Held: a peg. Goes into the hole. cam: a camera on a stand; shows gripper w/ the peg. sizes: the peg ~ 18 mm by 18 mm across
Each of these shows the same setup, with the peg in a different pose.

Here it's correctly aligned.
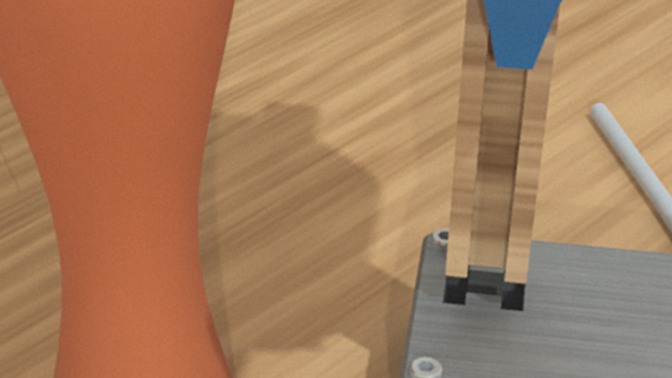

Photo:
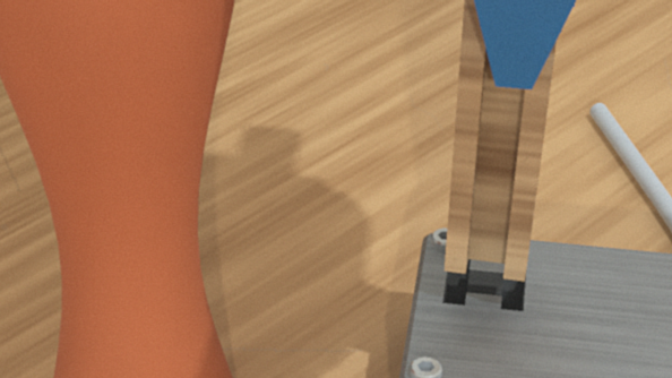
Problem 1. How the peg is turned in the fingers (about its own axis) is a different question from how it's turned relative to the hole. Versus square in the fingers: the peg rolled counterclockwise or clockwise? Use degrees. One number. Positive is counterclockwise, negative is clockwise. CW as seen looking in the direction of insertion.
-2

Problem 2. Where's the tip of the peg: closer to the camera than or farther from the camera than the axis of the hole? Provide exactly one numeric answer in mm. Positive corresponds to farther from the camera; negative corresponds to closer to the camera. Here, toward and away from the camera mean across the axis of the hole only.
-0.1

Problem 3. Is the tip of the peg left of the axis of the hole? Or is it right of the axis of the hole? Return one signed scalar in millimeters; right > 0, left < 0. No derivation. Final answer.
0.0

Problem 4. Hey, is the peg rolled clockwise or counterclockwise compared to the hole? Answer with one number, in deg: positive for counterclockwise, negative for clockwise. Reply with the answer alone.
-2
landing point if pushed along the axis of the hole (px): x=485, y=282

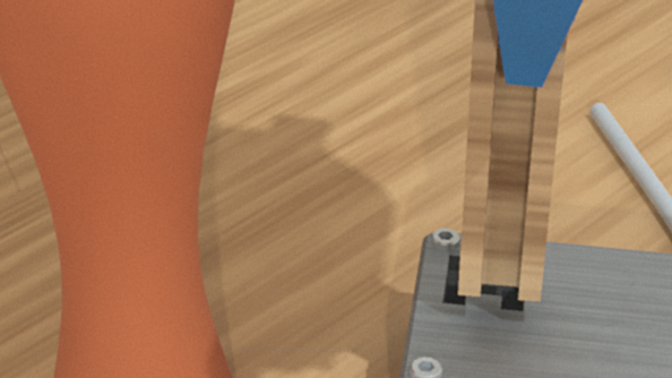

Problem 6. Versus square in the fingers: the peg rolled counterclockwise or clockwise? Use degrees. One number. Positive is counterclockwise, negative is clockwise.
0

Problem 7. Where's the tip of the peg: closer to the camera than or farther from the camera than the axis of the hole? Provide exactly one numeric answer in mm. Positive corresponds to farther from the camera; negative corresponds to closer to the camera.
-5.7

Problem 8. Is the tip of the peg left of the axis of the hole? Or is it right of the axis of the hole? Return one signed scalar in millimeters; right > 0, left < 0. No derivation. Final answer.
3.4

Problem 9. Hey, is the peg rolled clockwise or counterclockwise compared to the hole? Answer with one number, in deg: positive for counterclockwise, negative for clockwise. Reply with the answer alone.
0
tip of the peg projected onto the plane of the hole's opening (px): x=498, y=299

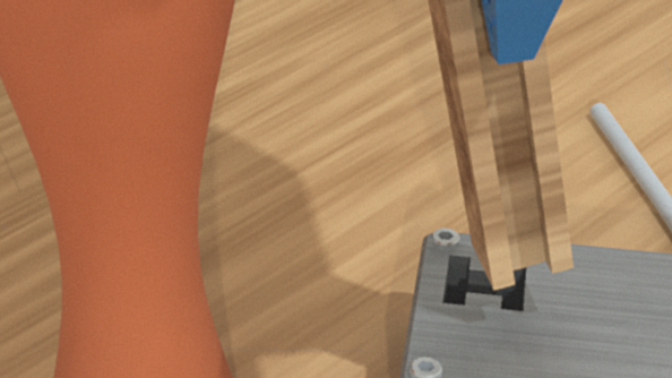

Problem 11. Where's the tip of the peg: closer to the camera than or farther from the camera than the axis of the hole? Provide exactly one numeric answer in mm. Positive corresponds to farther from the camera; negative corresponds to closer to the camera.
-6.8

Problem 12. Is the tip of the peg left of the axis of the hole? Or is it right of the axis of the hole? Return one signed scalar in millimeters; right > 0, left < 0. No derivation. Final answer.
7.5

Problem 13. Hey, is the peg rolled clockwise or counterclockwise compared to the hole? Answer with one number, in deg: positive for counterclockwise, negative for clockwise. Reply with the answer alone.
20
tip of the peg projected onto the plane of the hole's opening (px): x=516, y=304

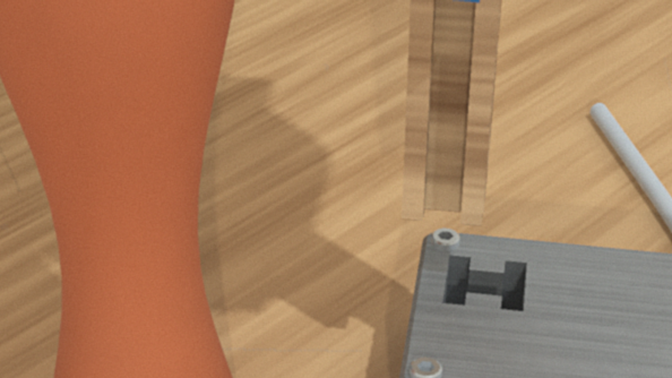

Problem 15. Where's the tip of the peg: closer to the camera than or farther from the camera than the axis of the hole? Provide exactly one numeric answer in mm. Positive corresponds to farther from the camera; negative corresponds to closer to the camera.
7.1

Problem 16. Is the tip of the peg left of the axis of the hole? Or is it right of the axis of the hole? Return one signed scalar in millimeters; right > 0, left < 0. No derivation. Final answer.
-10.9

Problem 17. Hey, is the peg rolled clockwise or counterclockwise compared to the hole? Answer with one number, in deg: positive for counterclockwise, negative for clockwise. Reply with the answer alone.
0
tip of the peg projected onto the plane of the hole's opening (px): x=440, y=260

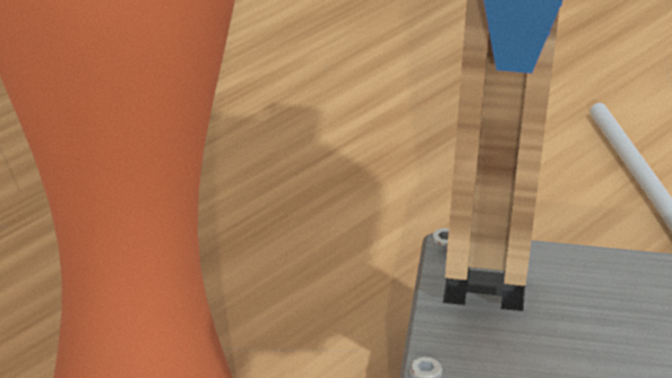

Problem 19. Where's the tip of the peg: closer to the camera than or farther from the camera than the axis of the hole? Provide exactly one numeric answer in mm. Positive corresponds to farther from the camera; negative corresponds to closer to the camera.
0.1

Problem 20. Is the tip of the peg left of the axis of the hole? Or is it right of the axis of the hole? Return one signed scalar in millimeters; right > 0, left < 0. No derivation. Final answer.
0.0

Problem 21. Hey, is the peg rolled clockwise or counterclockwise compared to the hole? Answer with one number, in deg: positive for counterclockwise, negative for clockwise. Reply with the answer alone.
0
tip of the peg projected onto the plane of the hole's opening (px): x=485, y=282

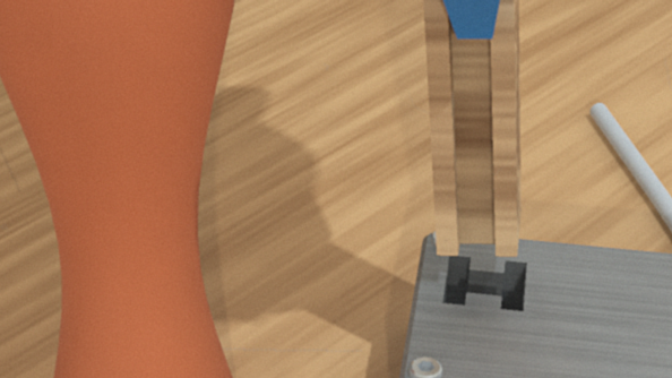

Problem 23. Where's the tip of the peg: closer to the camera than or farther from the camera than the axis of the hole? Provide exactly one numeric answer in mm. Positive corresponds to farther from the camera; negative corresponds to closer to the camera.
4.4

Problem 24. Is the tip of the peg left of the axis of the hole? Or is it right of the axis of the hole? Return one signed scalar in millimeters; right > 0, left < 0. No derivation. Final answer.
-2.3

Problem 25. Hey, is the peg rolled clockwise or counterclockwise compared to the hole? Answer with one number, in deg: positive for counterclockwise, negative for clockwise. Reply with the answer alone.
0
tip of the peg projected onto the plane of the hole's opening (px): x=476, y=270

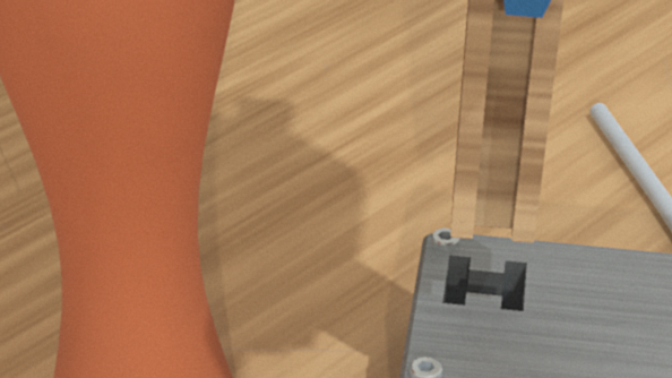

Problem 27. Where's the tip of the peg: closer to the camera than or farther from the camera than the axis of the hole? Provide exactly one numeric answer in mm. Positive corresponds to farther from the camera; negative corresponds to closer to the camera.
-2.3

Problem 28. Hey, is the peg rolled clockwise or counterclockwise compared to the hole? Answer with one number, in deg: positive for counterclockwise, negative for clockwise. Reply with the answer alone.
3
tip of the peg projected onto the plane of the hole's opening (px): x=485, y=288
